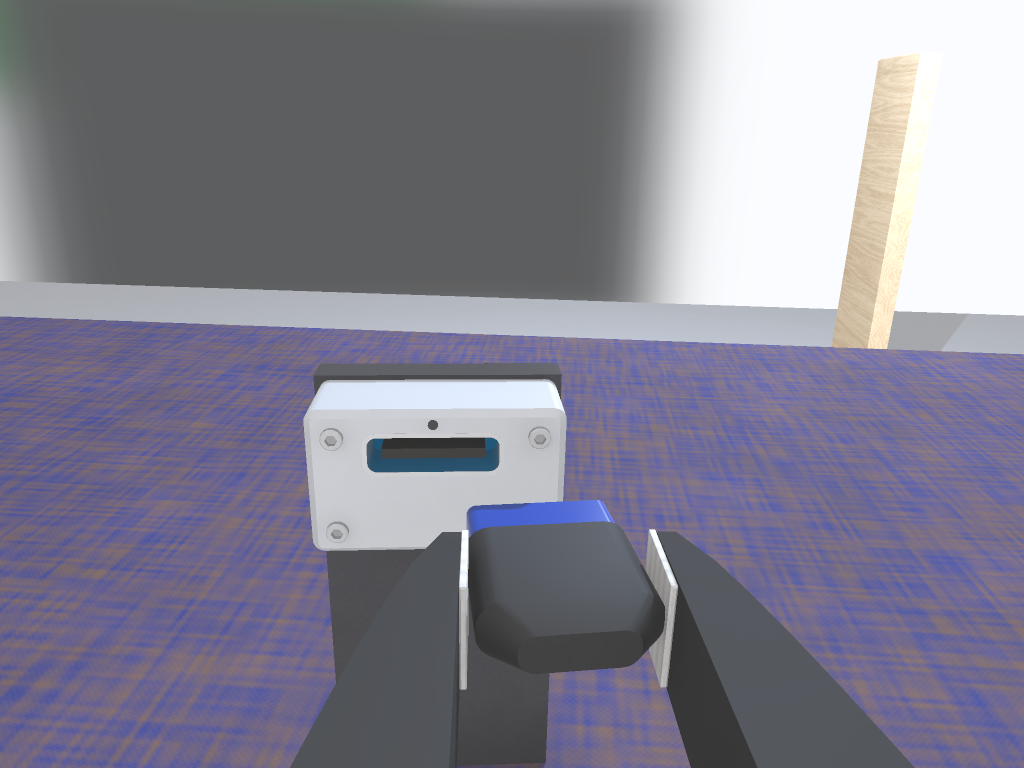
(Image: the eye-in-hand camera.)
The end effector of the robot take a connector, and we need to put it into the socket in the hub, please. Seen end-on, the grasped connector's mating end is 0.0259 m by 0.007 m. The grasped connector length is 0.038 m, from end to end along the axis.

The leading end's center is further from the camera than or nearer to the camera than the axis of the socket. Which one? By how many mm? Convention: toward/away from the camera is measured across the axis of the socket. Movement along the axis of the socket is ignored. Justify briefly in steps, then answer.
Leading end at [536, 519], socket at [433, 454]
Gap along the axis ≈ 14.9 mm
Pushed straight in, it lands at [529, 482]
Its miss has a component of 33.4 px further from the camera
Scale that way ≈ 4.5 px/mm
Offset = 33.4 / 4.5 = 7.4 mm
So: further, 7.4 mm
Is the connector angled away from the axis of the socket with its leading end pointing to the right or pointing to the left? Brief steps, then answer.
Leading end at [536, 519]
30 mm back along its center line: [568, 615]
If it were straight, that would be at [554, 620]
The difference has a component of 14.1 px to the right
At about 6.76 px/mm, that's 14.1 / 6.76 = 2.1 mm
Its tail end leans asin(2.1 / 30) = 4° that way, so its leading end points to the left
So: left
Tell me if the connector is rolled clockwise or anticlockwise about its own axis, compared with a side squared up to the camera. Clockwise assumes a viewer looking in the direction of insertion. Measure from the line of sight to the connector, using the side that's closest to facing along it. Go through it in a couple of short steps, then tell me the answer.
Across its leading end, its midline runs from [466, 522] to [604, 515]
Square to the camera, that would run from [469, 541] to [602, 496]
So it's rolled about 18° clockwise
So: clockwise
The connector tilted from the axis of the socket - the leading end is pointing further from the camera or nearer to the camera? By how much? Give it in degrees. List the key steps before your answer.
Leading end at [536, 519]
30 mm back along its center line: [568, 615]
If it were straight, that would be at [554, 620]
The difference has a component of 3.9 px nearer to the camera
At about 5.68 px/mm, that's 3.9 / 5.68 = 0.7 mm
Its tail end leans asin(0.7 / 30) = 1° that way, so its leading end points further from the camera
So: further, 1°
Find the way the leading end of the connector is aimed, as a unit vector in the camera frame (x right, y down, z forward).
[-0.13, -0.31, 0.94]
